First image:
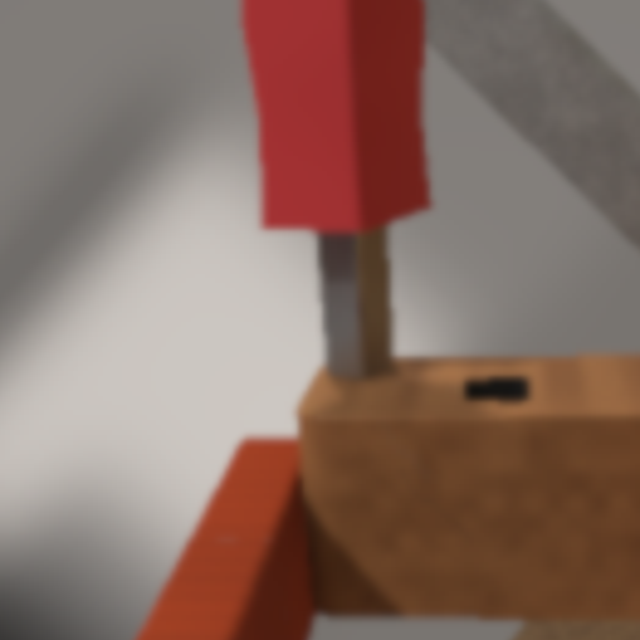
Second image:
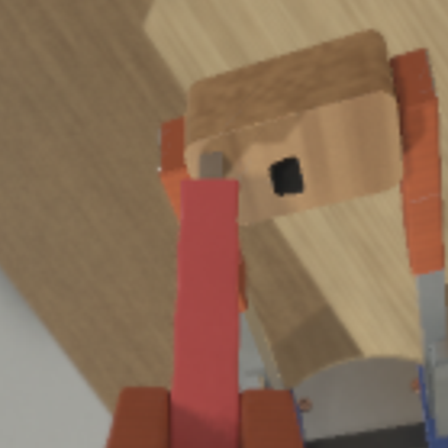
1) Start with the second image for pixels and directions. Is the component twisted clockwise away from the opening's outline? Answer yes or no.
Yes
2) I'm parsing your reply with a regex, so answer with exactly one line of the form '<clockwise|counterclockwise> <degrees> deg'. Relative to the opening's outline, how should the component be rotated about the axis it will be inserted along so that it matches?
counterclockwise 17.3 deg
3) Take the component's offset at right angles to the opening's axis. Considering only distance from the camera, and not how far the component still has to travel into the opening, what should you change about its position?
Move it farther from the camera
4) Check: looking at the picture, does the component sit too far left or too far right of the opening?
Too far left
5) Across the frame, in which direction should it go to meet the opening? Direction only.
right
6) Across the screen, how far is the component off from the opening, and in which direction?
12.0 mm to the left
